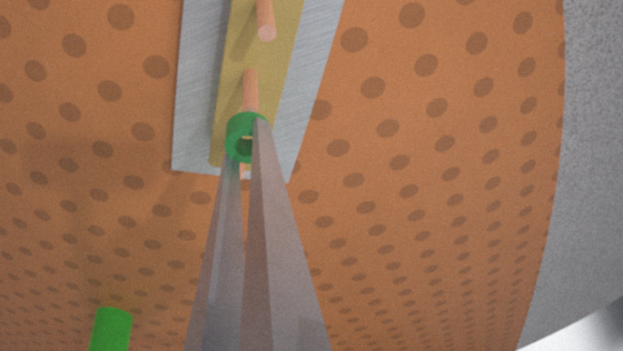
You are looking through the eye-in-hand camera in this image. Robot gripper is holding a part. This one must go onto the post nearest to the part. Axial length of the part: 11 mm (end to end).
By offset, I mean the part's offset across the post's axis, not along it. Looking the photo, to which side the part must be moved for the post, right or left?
Right
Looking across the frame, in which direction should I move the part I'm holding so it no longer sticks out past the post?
To the right.
